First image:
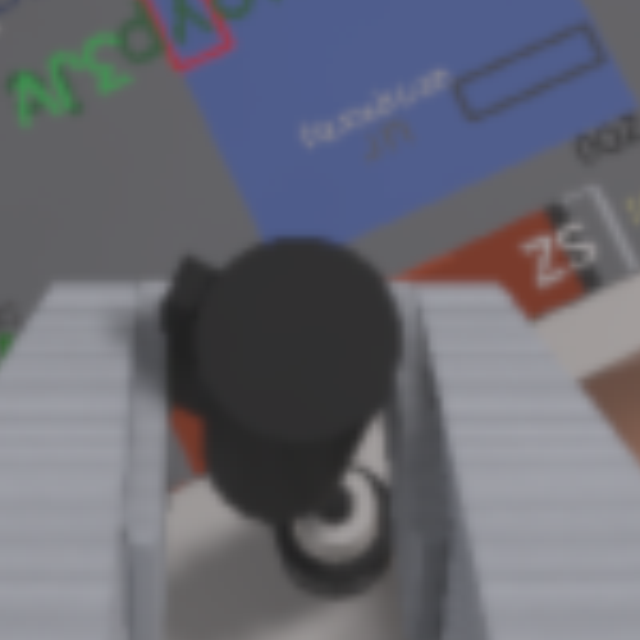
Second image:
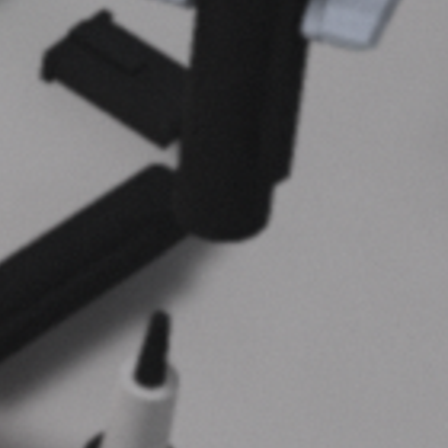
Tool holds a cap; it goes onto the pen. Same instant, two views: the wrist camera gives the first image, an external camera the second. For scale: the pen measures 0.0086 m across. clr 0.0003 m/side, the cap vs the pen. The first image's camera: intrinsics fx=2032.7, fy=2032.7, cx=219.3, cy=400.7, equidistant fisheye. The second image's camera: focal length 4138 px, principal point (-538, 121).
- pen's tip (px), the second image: (161, 318)

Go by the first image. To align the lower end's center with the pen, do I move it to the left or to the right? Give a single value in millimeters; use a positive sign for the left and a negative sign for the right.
-4.7

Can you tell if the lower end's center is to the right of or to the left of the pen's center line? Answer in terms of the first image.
left
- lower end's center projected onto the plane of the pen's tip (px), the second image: (194, 334)
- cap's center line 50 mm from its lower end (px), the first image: (299, 338)
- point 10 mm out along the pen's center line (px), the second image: (172, 263)
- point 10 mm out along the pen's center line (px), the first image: (333, 479)
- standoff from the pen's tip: 21.9 mm
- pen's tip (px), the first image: (334, 492)
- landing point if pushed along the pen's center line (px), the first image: (283, 483)

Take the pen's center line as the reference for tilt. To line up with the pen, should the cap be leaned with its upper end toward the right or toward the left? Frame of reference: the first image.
Its upper end should be leaned toward the left.
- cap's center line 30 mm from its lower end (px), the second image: (245, 25)

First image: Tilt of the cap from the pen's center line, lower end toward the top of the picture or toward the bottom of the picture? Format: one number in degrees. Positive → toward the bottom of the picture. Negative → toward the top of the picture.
-0.1

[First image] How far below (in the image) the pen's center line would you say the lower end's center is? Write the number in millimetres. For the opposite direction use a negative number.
-0.9
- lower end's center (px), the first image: (275, 451)
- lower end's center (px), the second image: (221, 211)
